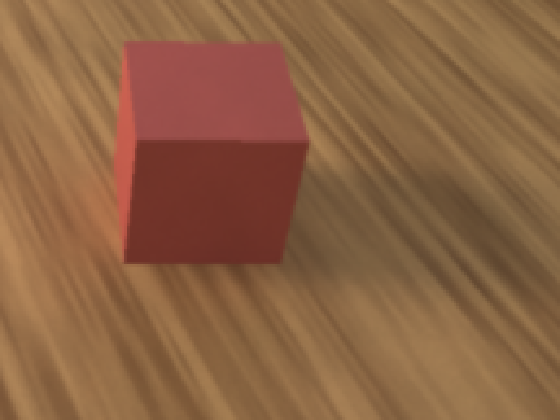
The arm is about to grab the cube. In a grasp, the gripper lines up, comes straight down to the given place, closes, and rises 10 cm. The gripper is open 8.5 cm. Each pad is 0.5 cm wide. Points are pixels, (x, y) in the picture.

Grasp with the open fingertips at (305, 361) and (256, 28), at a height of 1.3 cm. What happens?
It's held firmly, and lifts cleanly.
